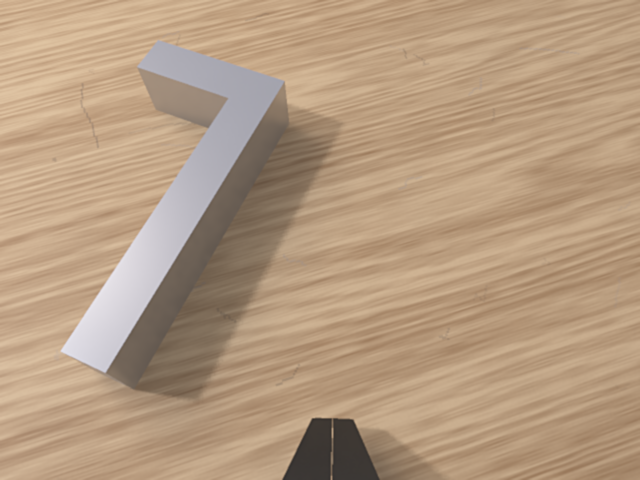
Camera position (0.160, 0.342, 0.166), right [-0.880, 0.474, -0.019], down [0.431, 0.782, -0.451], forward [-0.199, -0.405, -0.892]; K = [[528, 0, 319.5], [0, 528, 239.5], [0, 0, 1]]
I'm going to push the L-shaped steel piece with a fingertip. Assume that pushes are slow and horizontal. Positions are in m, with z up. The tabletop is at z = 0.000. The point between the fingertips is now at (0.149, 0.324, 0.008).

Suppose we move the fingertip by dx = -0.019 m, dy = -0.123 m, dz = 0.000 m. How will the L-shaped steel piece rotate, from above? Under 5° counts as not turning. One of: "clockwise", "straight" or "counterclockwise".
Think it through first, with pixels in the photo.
The push goes from (332, 424) to (221, 106).
In the photo, it goes mostly up.
The center of mass is at (196, 181). Projected to the push's height, it's at (198, 187).
The push's line passes right of the center of mass.
Pushing up, right of the center of mass, turns it counterclockwise.
Answer: counterclockwise
